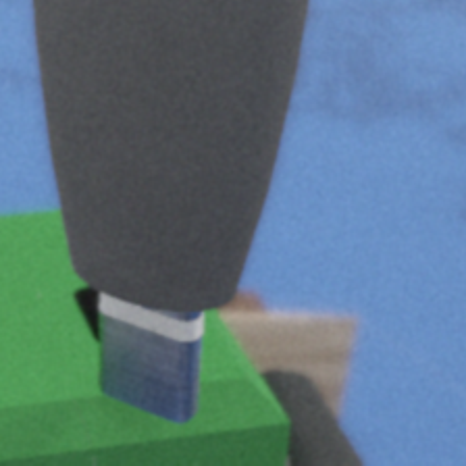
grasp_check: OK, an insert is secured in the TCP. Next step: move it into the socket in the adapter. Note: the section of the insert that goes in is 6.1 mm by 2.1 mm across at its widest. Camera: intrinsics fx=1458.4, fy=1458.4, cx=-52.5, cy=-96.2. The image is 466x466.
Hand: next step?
Swing the insert's back end 5° nearer to the camera, pivoting on its tip. Twist it 41° clockwise, as seen from its back end. Shift the insert 3 mm to the left and 10 mm further from the camera. Then slide it straight in.
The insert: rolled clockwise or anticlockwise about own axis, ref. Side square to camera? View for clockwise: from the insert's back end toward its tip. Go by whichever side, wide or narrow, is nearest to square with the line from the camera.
clockwise
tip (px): (147, 400)
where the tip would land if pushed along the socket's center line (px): (146, 417)
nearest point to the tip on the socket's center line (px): (104, 299)
